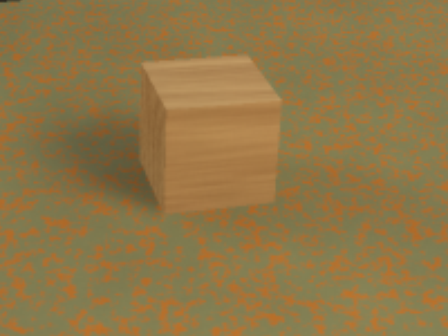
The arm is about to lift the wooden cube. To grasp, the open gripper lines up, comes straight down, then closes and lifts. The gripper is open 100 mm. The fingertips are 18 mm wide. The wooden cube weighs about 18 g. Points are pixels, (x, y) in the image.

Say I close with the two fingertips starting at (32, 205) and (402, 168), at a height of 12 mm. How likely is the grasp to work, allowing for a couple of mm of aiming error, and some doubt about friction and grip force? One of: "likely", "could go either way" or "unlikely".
could go either way
